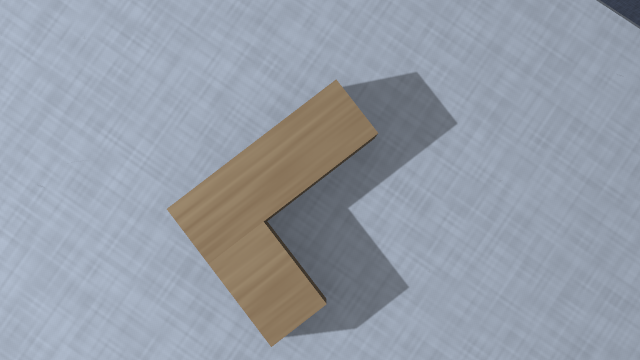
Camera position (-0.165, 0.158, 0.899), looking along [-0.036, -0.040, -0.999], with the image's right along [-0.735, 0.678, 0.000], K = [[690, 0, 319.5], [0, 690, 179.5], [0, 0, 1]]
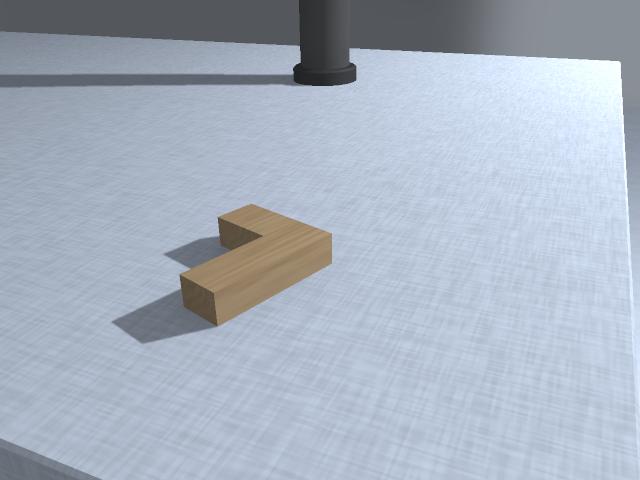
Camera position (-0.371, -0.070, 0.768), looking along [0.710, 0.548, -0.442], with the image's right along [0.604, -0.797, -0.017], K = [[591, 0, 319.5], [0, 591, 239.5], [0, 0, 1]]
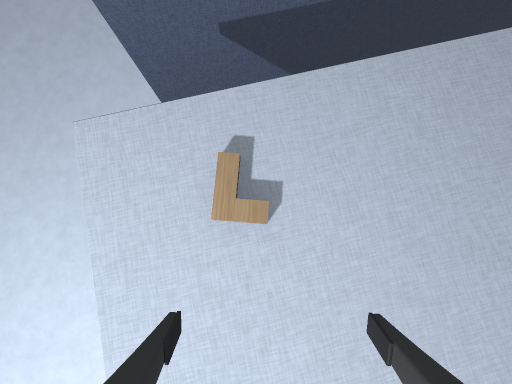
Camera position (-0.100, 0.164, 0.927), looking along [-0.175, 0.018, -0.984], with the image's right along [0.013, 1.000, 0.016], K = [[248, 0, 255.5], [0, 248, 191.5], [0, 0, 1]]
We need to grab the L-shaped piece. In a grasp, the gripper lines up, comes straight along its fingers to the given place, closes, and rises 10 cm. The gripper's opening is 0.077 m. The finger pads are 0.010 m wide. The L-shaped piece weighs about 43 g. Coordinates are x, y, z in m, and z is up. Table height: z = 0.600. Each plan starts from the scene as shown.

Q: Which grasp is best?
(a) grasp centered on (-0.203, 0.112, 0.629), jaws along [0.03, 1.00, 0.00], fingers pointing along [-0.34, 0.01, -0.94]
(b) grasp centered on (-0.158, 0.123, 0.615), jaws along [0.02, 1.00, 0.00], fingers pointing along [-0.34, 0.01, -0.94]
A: (b)
